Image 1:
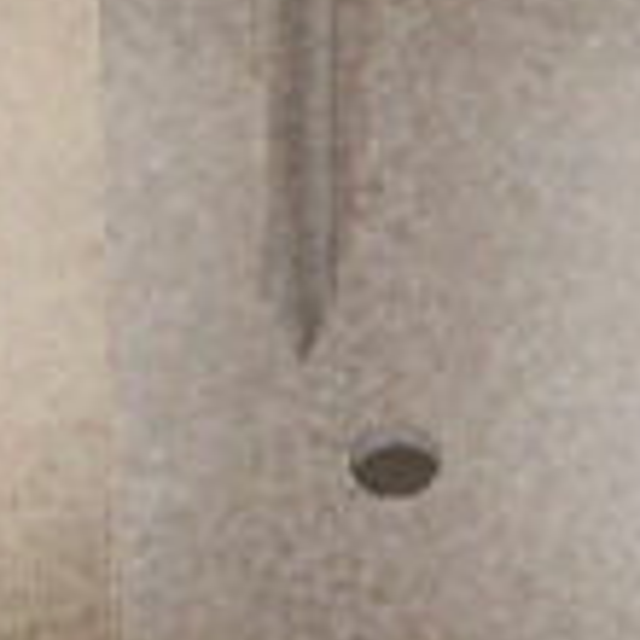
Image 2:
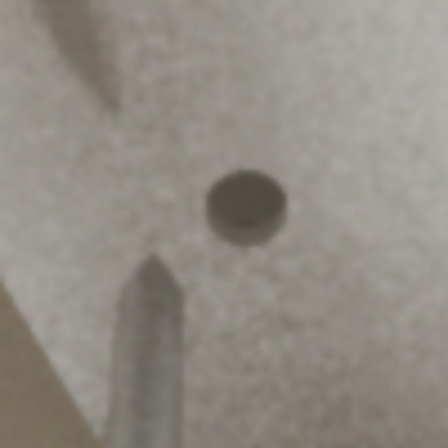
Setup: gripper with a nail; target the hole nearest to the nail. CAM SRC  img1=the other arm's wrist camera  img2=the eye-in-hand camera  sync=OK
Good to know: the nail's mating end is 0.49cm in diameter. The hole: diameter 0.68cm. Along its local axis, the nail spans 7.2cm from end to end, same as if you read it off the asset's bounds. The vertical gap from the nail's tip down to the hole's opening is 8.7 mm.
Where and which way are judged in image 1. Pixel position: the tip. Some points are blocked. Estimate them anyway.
(301, 358)
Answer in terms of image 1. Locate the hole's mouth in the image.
(394, 459)
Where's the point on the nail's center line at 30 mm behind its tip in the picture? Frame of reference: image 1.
(295, 71)
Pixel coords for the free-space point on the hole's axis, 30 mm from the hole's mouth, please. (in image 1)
(375, 204)
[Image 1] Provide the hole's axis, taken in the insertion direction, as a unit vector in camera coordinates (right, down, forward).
[0.02, 0.54, 0.84]
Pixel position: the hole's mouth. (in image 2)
(246, 208)
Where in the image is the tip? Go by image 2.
(154, 257)
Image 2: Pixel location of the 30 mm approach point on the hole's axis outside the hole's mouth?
(239, 416)
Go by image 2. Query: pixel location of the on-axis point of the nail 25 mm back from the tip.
(143, 424)
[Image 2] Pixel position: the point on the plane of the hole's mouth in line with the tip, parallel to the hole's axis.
(160, 204)
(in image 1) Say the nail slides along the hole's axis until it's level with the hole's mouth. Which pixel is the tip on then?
(309, 426)
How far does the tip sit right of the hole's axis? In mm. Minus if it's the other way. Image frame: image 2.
-7
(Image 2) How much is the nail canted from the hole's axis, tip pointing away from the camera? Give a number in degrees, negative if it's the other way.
3
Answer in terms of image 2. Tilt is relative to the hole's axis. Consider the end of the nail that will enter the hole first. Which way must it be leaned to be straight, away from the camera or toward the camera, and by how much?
Toward the camera, 3°
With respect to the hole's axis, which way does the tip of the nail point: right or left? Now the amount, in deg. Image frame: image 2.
Left, 2°
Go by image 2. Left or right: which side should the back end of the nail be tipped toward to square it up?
Left
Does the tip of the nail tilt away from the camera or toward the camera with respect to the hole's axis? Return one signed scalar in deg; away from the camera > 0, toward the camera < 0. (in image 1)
-2
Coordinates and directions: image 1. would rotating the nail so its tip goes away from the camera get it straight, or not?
yes
